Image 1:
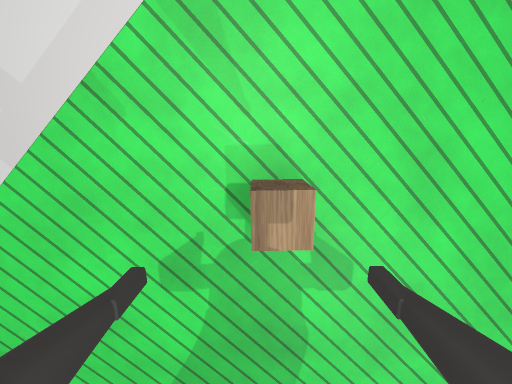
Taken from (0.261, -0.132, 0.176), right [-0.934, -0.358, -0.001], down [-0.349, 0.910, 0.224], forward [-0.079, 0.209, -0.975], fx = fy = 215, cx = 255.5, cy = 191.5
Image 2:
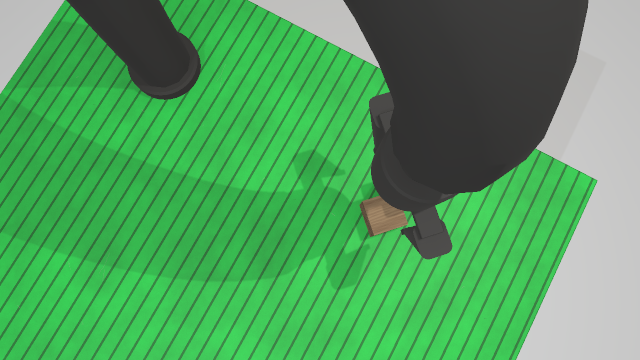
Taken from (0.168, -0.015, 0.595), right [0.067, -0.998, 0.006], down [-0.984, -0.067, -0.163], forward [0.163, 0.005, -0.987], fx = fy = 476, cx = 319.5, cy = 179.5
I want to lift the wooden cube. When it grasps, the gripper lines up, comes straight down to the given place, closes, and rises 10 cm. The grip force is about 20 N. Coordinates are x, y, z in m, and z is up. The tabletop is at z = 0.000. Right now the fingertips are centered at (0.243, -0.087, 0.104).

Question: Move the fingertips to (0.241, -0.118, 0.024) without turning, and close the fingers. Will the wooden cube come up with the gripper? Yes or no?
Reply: No

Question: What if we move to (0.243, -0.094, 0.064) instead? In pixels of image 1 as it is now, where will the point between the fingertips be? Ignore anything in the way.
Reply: (261, 220)

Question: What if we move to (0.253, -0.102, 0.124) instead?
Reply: (245, 259)

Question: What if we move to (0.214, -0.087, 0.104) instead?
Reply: (327, 297)

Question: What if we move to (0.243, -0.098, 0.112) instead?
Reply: (269, 262)

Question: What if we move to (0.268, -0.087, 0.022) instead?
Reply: (225, 197)

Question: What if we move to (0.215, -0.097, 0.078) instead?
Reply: (318, 245)

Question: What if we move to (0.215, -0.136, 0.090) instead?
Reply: (367, 175)
